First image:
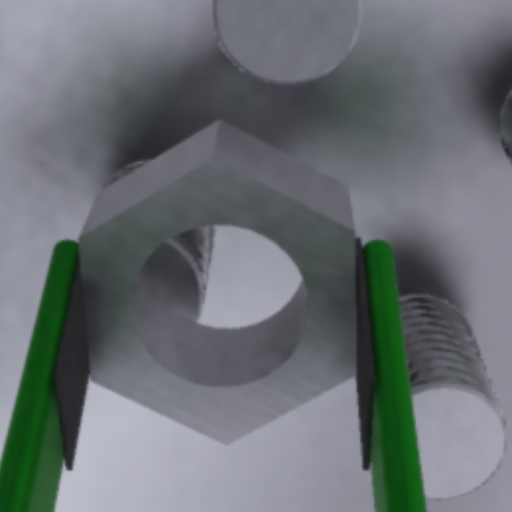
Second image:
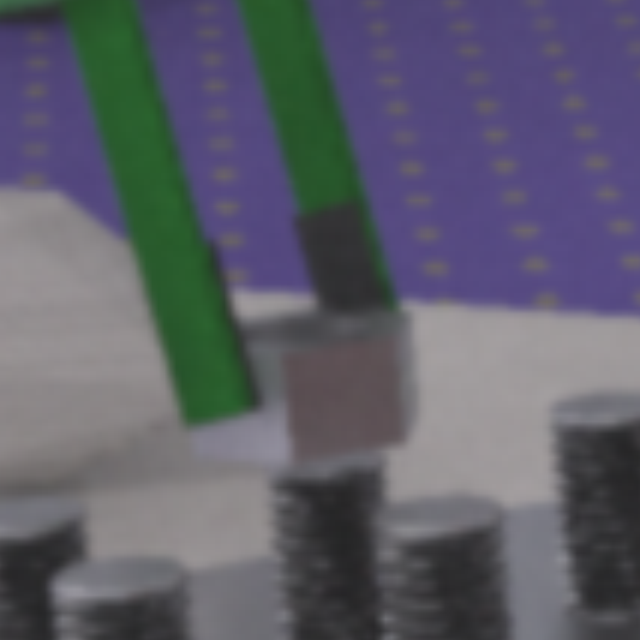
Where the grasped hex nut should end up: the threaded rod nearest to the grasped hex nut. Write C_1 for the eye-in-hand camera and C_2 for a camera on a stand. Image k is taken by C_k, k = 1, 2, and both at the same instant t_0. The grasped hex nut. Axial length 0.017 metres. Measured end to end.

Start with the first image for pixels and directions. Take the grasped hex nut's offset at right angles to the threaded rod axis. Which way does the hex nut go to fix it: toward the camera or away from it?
Away from the camera, 10.9 mm.

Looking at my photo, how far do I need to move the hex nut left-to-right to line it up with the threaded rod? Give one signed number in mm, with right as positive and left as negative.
-11.1 mm
